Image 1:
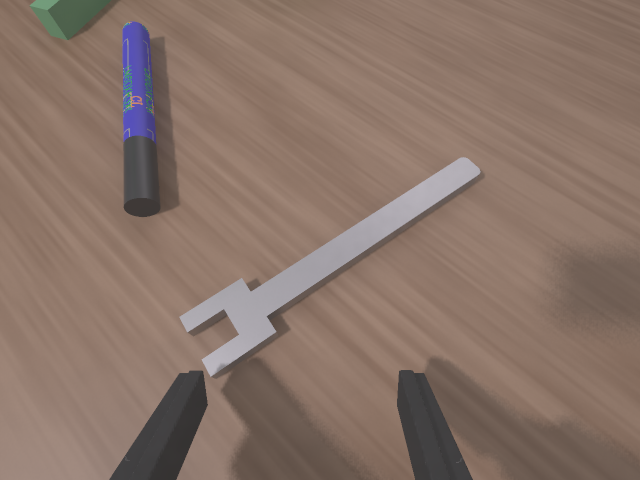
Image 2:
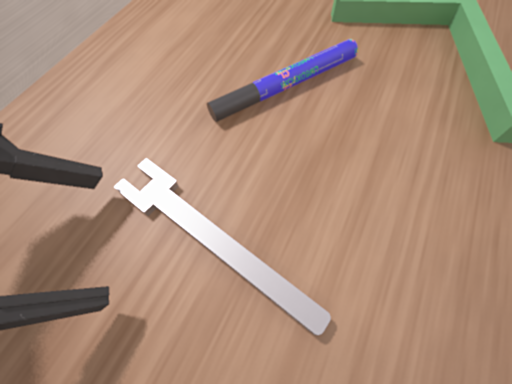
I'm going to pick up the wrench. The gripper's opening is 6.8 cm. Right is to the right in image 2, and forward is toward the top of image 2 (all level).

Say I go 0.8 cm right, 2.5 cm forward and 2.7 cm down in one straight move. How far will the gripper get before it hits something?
About 1.9 cm
